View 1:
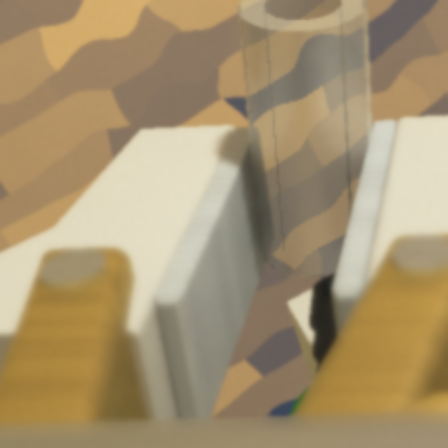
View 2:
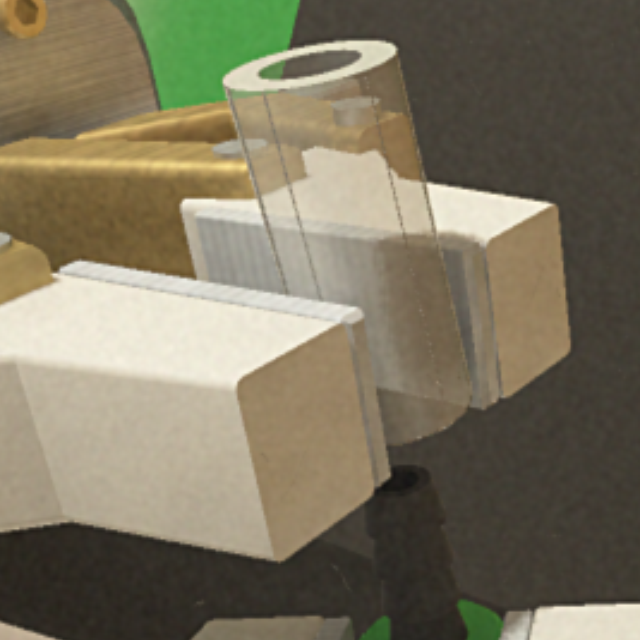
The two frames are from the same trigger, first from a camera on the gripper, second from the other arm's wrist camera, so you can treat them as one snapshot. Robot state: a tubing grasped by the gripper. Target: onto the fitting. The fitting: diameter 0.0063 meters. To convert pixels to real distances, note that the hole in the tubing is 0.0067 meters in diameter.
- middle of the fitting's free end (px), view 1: (337, 288)
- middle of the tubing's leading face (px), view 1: (318, 242)
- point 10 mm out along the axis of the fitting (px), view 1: (327, 201)
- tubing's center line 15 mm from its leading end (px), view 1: (309, 107)
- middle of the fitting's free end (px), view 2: (397, 480)
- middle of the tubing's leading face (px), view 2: (399, 410)
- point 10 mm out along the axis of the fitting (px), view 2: (373, 359)
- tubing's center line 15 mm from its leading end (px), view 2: (349, 217)
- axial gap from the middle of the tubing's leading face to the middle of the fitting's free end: 5.3 mm
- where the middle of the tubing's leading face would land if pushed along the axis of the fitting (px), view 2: (411, 472)
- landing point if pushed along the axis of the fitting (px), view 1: (323, 287)
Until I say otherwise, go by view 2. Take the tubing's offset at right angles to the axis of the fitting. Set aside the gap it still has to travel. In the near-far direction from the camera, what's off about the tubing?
It's too far from the camera.
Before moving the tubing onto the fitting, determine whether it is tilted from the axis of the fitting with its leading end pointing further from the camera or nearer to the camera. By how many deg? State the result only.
0.9° further
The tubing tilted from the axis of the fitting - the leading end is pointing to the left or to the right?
right
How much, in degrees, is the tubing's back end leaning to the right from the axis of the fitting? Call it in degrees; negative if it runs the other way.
-3.2
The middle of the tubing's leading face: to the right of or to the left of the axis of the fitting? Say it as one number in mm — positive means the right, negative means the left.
1.1
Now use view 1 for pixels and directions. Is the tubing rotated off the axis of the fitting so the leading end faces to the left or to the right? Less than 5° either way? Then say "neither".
neither
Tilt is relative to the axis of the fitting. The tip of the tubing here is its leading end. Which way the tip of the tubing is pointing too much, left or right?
It points too much to the left.
